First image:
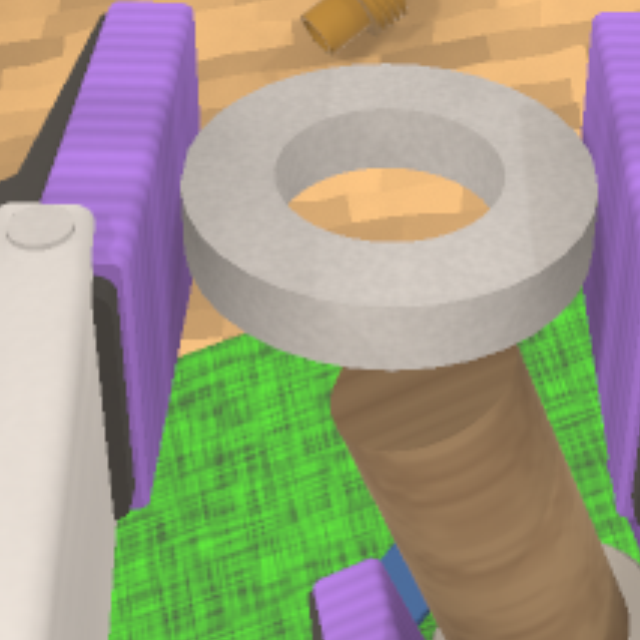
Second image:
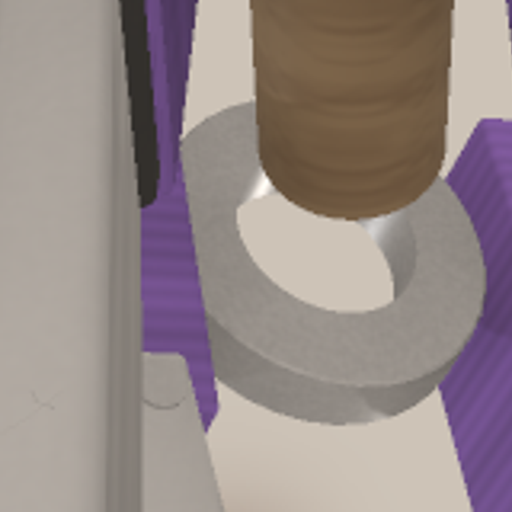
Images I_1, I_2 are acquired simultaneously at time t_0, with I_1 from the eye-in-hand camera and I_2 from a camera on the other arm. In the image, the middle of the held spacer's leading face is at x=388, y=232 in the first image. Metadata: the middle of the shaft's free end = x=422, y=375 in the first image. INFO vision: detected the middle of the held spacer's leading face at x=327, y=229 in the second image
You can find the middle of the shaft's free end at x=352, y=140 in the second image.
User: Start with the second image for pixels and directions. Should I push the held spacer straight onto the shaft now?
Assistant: Not yet. Tilt the held spacer's tail end 21 degrees right and 5 degrees farther from the camera, pivoting on its leading end. Shift the held spacer 2.5 mm right and 0.9 mm closer to the camera. Then push it straight on.
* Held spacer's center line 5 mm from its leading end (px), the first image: x=389, y=186
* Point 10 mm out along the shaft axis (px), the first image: x=384, y=293
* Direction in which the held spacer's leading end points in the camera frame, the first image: [-0.02, 0.87, 0.50]
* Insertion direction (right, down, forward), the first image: [0.34, 0.82, 0.45]
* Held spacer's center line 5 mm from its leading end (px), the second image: x=311, y=260
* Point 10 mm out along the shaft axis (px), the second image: x=352, y=205
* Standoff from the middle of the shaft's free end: 15.2 mm
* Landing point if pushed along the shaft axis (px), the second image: x=326, y=133
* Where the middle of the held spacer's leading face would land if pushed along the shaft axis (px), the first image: x=445, y=359
